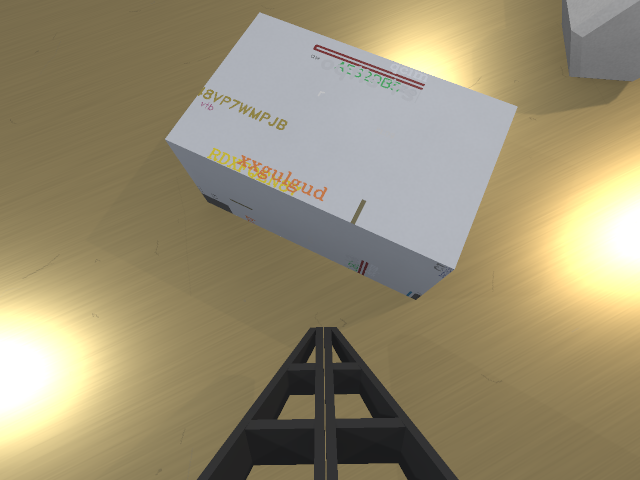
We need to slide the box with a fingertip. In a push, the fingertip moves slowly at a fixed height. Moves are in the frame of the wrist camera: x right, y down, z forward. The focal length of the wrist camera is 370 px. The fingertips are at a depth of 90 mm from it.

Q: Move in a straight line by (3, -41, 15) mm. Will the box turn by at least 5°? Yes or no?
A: No
